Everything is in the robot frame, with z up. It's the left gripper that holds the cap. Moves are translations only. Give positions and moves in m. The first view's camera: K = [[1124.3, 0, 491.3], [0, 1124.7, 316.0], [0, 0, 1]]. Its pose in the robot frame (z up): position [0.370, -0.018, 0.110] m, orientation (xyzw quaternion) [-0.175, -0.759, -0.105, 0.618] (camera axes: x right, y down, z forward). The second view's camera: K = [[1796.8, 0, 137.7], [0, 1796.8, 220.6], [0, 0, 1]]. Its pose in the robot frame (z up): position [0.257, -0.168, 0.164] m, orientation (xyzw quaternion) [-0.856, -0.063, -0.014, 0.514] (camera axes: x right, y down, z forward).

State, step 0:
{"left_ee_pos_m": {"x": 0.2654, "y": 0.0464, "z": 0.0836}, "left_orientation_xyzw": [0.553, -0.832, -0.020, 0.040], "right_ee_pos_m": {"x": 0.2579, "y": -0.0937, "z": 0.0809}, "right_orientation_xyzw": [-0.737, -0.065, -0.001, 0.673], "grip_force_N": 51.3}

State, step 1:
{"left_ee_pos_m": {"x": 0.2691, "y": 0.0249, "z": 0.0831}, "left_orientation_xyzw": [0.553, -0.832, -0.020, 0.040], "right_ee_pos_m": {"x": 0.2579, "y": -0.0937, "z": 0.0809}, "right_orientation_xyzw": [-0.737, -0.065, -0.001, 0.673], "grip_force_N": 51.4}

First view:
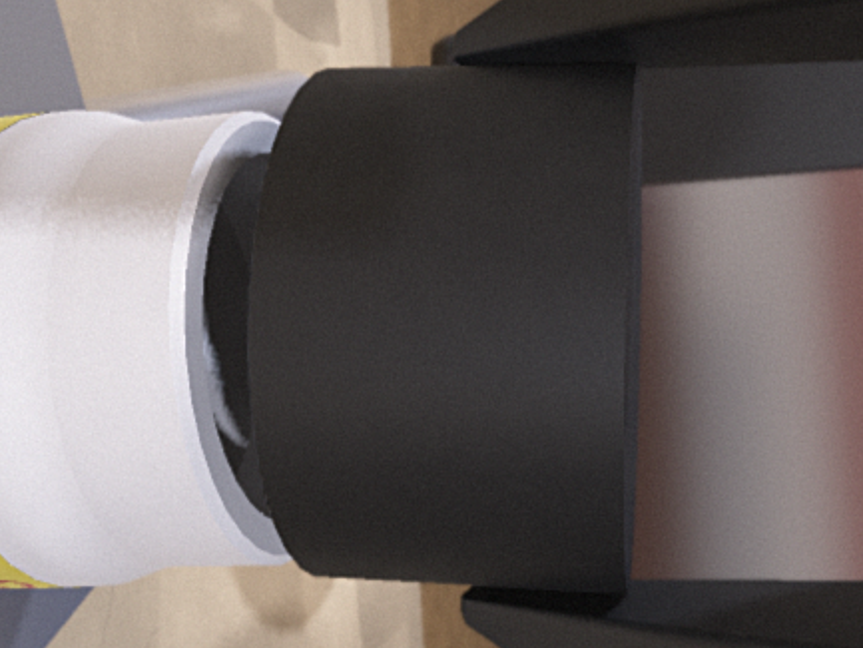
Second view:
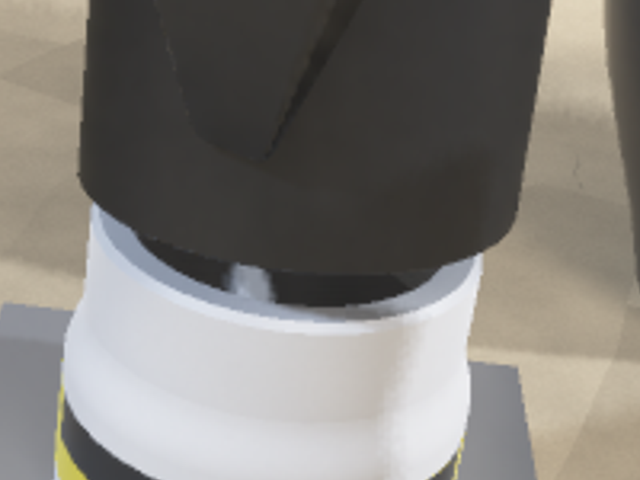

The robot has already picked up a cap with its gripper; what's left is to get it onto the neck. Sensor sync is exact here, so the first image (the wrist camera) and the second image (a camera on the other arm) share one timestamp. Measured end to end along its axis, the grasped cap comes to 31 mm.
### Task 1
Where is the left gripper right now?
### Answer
{"x": 0.2691, "y": 0.0249, "z": 0.0831}

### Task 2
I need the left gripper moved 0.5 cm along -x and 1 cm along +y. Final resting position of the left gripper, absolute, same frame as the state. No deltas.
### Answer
{"x": 0.2641, "y": 0.0349, "z": 0.0831}
